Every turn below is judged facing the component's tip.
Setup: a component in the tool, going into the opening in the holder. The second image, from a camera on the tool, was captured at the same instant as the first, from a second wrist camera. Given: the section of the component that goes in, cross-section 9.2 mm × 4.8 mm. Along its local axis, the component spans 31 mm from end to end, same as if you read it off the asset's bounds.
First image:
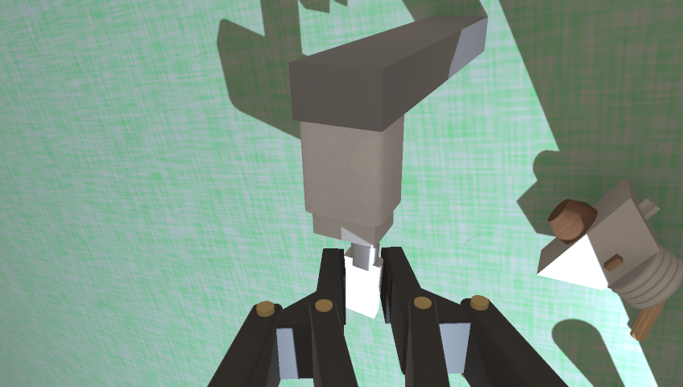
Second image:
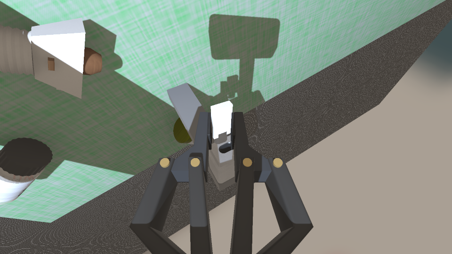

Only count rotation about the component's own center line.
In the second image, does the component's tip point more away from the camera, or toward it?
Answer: away
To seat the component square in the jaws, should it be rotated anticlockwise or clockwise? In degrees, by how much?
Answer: anticlockwise, 28 degrees
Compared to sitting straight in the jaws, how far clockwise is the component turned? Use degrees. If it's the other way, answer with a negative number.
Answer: +28
